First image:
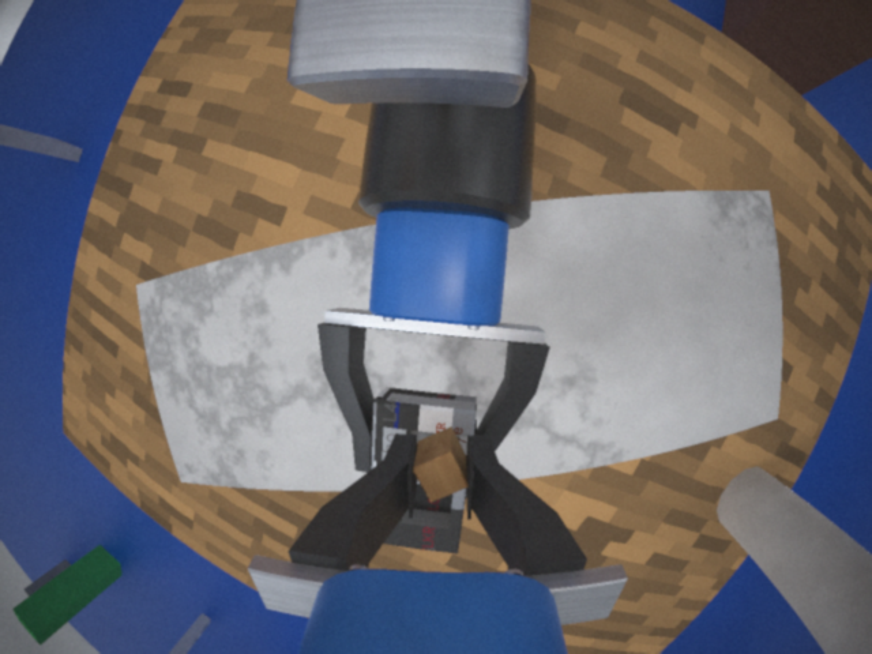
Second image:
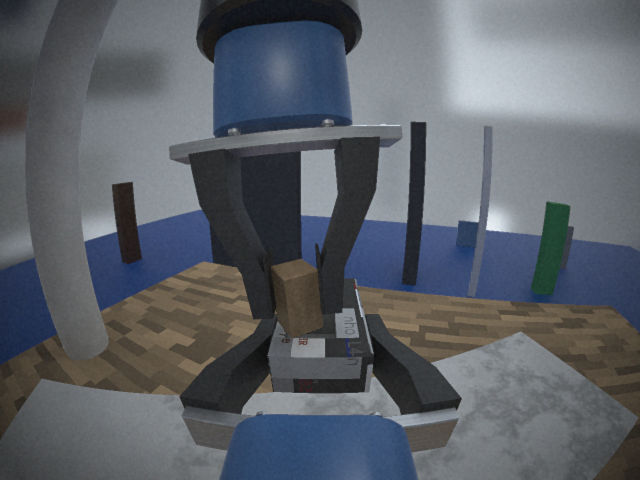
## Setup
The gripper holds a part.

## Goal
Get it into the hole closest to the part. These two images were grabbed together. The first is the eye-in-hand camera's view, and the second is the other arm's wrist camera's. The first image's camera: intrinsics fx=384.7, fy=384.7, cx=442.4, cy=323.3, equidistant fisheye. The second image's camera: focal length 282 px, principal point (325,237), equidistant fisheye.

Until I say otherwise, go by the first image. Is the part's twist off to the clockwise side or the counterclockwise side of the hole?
counterclockwise

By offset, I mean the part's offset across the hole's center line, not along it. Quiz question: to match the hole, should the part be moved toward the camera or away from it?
Away from it

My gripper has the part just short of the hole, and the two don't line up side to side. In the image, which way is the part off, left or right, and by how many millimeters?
Right, 4 mm

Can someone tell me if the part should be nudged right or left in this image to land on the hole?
It should be nudged left.

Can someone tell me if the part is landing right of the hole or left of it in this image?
It's landing right of it.

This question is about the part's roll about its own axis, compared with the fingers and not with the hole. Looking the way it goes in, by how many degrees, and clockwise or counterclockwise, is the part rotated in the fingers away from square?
It's rotated 27° counterclockwise away from square.

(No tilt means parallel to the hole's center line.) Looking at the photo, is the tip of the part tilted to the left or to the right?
To the left.

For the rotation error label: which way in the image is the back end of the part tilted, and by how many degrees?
Right, 3°

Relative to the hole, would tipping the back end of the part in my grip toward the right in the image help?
No
